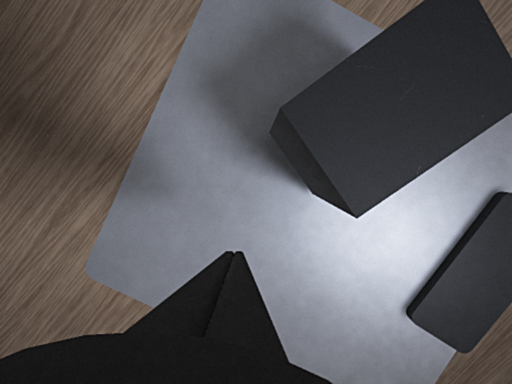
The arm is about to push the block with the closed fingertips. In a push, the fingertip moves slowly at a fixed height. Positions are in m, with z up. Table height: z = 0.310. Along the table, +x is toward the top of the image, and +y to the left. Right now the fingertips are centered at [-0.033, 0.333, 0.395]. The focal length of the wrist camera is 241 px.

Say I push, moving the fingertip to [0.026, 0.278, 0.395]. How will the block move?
It slides along with almost no turn.
